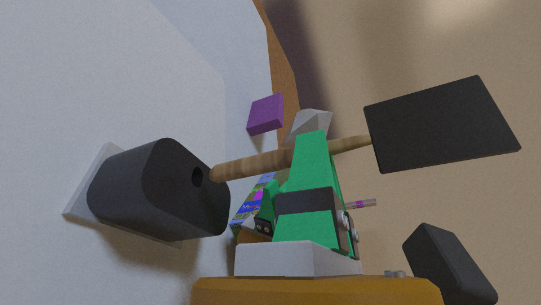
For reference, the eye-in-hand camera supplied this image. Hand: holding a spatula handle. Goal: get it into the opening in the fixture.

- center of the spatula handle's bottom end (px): (211, 174)
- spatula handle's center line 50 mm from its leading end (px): (296, 155)
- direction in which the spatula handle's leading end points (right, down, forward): [-0.89, 0.23, 0.39]
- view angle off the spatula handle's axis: 51.0°
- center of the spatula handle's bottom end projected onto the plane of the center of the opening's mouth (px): (195, 178)
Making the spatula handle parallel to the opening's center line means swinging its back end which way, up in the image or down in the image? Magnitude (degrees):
up, 0.9°
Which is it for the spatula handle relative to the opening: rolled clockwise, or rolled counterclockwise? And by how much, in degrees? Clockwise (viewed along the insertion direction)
counterclockwise, 11.7°
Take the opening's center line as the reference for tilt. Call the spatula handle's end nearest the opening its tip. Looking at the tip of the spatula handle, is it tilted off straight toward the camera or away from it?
Away
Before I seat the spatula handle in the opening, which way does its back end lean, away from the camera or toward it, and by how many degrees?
Toward the camera, by 3.7 degrees.
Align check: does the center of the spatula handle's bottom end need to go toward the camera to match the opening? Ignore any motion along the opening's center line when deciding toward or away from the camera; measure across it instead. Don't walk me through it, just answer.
no
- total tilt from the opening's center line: 3.8°
